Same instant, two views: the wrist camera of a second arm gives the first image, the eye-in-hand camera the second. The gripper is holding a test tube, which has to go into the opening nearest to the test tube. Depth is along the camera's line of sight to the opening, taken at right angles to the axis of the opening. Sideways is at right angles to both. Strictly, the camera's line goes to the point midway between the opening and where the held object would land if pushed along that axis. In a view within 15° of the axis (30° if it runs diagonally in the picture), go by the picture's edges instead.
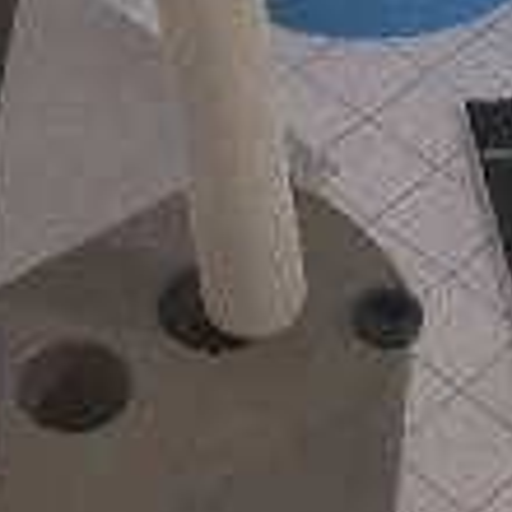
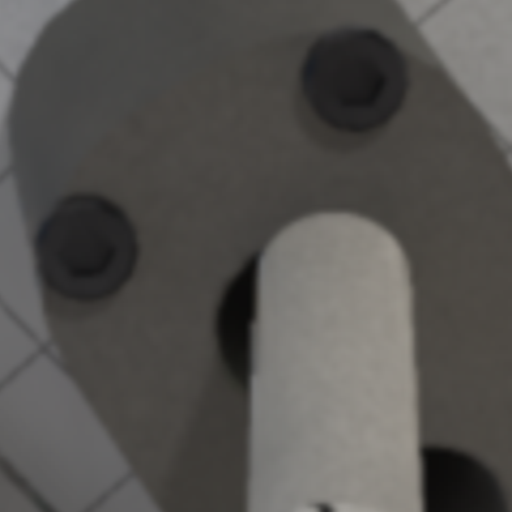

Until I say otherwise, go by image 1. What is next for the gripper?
Tilt the test tube's back end 8° right and 7° to the near side, pivoting on its tip. Move the test tube 4.0 mm left and 1.4 mm to the far side. Then guide it straight in.
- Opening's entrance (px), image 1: (214, 305)
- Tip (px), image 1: (256, 305)
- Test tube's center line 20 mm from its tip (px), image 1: (231, 141)
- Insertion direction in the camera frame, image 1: [-0.02, 0.80, 0.60]
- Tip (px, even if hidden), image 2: (333, 277)
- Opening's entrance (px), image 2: (300, 328)
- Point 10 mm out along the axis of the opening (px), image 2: (321, 375)
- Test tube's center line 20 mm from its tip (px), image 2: (334, 414)
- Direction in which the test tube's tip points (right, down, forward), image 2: [0.03, -0.43, 0.90]
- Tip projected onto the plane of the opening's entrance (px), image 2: (329, 269)
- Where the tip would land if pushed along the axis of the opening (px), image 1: (255, 318)
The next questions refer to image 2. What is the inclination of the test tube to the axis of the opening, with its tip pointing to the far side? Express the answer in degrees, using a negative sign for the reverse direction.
-4
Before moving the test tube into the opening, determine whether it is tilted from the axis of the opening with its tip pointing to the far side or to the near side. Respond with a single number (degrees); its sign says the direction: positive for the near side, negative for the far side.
4
